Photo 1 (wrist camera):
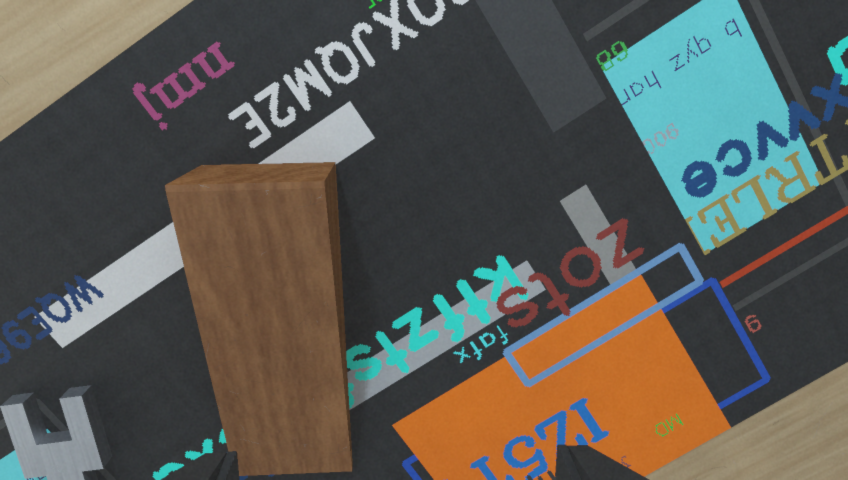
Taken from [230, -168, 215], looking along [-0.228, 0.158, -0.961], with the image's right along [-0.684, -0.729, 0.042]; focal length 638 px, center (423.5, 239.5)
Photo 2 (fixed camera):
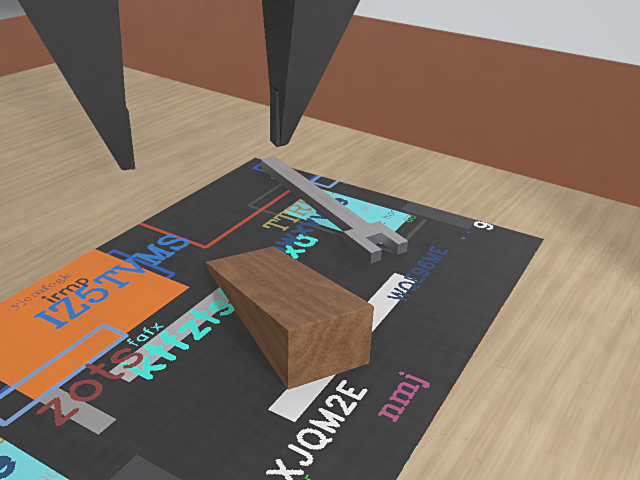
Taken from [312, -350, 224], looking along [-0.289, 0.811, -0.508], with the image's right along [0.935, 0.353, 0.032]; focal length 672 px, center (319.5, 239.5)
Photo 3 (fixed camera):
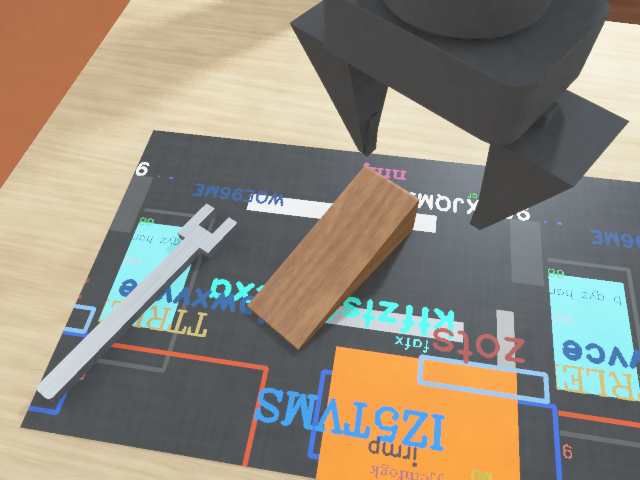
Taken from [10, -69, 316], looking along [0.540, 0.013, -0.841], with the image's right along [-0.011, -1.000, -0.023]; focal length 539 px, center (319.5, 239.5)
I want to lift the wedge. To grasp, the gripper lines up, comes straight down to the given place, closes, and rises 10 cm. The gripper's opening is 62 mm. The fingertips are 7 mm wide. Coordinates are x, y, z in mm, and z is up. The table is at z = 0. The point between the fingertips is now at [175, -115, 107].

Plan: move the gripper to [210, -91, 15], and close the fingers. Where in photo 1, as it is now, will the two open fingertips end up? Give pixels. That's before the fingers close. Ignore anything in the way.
[175, 273] and [366, 271]

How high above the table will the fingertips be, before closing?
15 mm

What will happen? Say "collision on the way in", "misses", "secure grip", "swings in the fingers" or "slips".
secure grip

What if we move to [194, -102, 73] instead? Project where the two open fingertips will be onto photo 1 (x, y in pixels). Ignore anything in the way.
[176, 367] and [433, 363]
